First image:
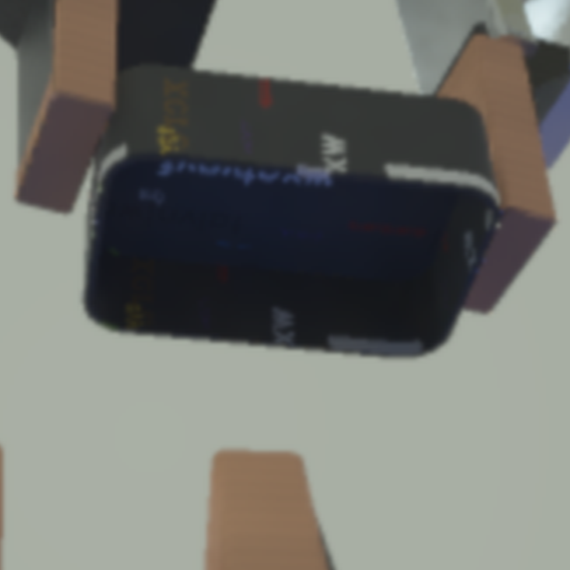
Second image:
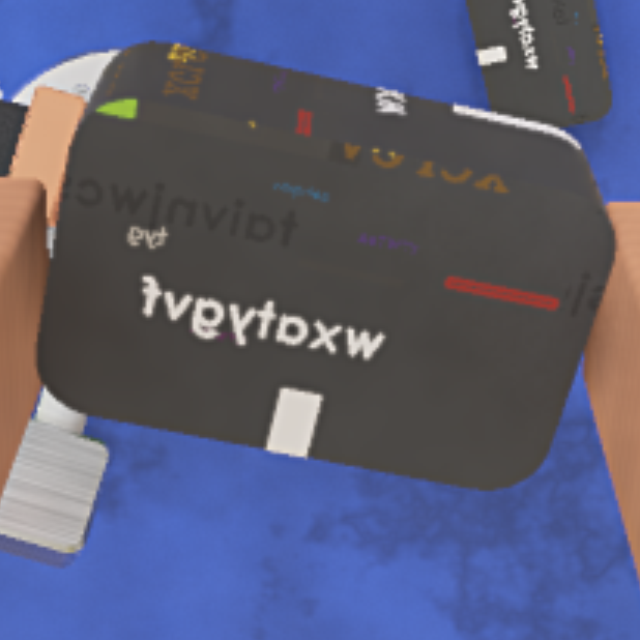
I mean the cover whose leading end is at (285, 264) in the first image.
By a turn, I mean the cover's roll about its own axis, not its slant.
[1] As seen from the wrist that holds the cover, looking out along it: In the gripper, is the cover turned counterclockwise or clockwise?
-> clockwise
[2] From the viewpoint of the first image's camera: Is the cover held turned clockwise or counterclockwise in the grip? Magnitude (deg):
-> counterclockwise, 11 degrees
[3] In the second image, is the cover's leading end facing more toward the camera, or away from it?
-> away
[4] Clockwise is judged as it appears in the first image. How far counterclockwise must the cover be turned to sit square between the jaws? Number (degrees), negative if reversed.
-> -11
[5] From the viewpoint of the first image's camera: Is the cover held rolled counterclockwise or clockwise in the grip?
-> counterclockwise
